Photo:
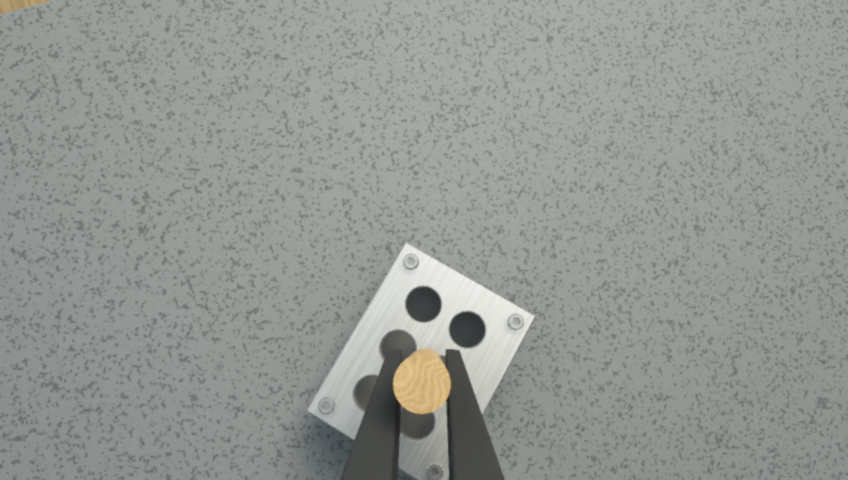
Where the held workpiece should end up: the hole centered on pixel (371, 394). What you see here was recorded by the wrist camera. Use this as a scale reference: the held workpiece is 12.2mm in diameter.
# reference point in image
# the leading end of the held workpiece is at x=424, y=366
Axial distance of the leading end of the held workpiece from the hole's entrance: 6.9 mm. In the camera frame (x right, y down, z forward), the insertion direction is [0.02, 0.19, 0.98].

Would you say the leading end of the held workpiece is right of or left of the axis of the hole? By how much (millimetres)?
right, 18.9 mm
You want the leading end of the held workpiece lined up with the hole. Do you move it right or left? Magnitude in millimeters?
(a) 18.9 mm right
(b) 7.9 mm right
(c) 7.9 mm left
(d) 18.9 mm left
d
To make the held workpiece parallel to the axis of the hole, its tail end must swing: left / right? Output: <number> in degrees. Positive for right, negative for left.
0
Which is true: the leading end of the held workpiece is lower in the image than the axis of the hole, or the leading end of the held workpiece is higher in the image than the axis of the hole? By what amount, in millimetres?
higher, 9.9 mm
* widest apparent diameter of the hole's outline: 38 px
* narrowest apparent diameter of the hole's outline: 36 px
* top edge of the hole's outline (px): x=372, y=375
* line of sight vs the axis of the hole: 8°
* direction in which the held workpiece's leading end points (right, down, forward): [0.01, 0.19, 0.98]
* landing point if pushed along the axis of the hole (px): x=425, y=365
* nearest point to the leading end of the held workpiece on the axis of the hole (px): x=369, y=396
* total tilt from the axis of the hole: 0°
